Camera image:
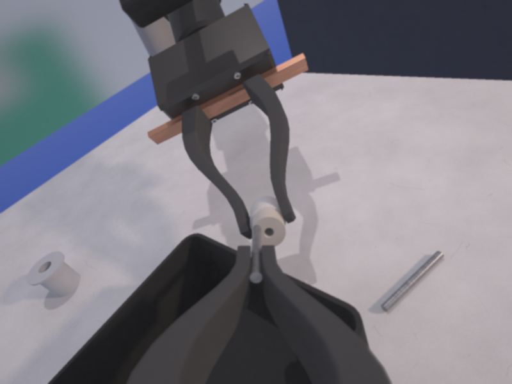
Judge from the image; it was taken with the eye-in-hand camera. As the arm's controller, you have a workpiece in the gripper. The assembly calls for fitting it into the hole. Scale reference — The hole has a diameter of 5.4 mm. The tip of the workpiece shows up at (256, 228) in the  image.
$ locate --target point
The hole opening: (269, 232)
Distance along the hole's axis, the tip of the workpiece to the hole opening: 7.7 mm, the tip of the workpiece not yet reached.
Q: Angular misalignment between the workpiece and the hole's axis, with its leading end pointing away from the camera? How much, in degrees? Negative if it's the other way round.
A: 2

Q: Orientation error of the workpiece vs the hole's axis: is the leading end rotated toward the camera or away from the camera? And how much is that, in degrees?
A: away, 2°

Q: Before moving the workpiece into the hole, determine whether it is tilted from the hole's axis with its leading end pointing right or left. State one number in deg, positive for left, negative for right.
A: -1

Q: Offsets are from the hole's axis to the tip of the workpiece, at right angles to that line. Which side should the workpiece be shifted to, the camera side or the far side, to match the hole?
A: The far side, 6.2 mm.

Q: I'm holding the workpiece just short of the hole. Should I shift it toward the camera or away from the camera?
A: I should shift it away from the camera.

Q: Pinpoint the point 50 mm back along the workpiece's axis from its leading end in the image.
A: (256, 277)

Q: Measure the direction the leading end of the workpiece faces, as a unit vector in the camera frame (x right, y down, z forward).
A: [0.01, -0.27, 0.96]

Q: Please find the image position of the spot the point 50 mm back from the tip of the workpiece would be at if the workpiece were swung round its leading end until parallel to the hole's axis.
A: (258, 280)

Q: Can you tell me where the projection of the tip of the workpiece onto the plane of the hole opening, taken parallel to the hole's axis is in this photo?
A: (256, 223)
